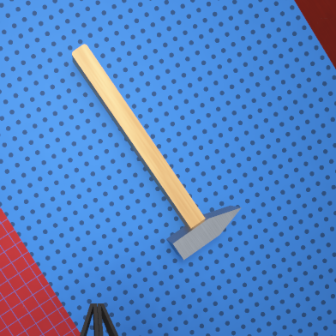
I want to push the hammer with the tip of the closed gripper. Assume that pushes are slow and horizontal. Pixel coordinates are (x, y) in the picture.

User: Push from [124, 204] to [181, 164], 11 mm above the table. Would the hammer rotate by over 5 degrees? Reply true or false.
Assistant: true
